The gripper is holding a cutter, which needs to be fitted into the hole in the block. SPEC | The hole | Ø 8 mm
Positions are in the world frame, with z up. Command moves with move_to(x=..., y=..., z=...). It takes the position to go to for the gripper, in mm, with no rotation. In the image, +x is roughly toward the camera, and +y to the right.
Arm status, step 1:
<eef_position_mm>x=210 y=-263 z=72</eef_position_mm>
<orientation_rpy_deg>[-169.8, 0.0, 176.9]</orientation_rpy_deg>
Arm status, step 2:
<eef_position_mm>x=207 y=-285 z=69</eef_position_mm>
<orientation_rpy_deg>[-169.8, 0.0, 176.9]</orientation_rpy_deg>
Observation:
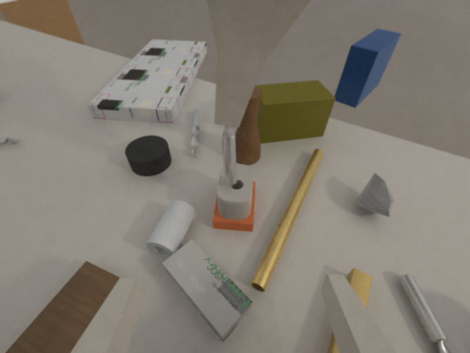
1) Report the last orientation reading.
[-169.8, 0.0, 176.9]
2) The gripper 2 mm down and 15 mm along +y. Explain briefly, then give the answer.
Now at x=207 y=-285 z=69
Move by x=0 y=15 z=-2
x: 207 + 0 = 207
y: -285 + 15 = -270
z: 69 - 2 = 67
=> move_to(x=207, y=-270, z=67)
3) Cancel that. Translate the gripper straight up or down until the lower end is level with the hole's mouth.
move_to(x=207, y=-285, z=66)
